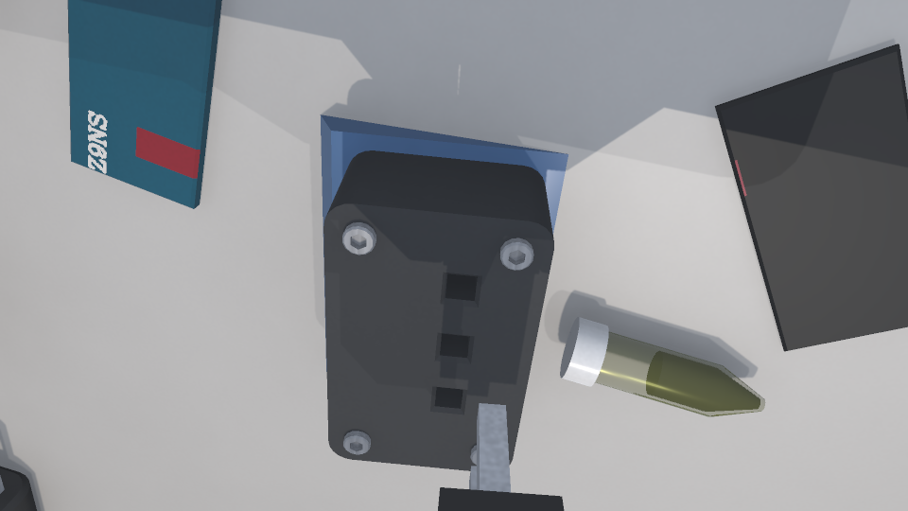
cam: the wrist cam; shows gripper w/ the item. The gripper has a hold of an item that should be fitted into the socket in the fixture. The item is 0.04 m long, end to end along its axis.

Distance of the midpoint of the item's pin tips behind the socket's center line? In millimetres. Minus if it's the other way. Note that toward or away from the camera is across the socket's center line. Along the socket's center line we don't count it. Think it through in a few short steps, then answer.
Leading end at [482, 475], socket at [454, 348]
Gap along the axis ≈ 21.0 mm
Pushed straight in, it lands at [483, 375]
Its miss has a component of 25.1 px away from the viewer
Scale that way ≈ 4.5 px/mm
Offset = 25.1 / 4.5 = 5.6 mm
=> 5.6

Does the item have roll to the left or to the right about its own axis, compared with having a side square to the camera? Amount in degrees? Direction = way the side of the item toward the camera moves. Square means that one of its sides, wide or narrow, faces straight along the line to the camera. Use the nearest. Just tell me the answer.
6 degrees right

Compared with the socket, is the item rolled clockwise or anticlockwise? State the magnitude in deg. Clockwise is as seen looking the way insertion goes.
1 degree anticlockwise
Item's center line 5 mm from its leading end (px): [482, 504]
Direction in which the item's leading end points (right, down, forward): [0.03, -0.51, 0.86]
